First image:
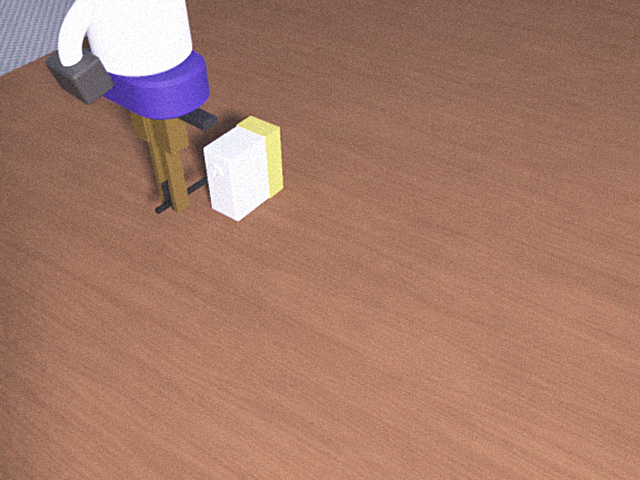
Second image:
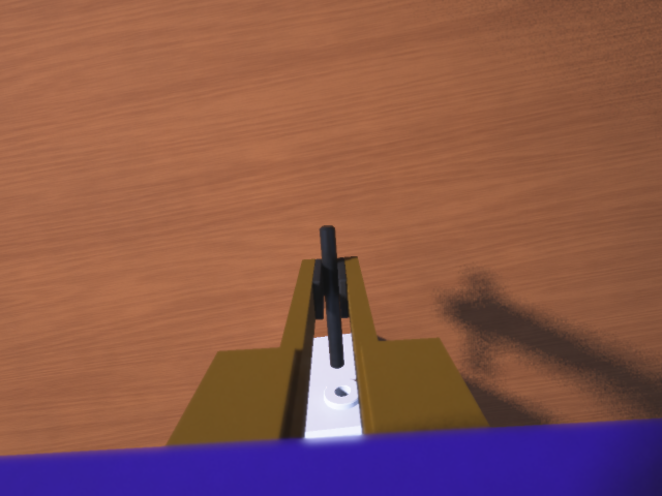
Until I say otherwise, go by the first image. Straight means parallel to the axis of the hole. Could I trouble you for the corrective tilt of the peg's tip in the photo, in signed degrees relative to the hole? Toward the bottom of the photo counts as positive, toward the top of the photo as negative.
-2°

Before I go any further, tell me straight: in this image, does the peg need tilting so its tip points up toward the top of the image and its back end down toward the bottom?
Yes

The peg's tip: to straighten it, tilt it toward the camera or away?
Away, by 4°.
